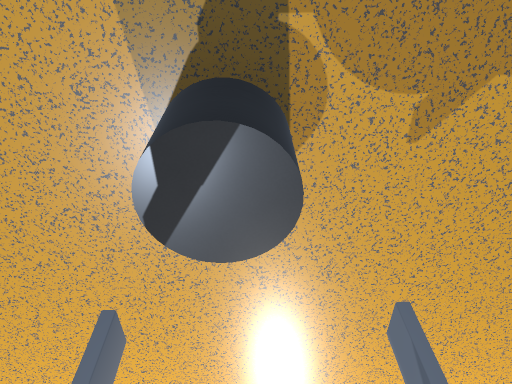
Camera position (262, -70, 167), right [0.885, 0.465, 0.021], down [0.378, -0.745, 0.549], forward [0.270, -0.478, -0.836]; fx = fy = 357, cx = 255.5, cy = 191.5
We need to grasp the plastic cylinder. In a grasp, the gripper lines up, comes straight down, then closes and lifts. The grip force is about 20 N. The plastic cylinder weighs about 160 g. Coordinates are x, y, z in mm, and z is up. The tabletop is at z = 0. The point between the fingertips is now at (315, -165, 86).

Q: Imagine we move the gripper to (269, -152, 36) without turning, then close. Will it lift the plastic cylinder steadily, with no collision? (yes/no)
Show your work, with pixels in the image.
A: Open fingertips: (59, 175) and (286, 169)
Their height above the table: 36 mm
Way in: a finger hits the plastic cylinder at (292, 171).
Answer: no

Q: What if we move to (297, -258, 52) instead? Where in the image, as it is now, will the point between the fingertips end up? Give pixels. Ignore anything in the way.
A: (147, 356)

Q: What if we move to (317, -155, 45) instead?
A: (269, 231)
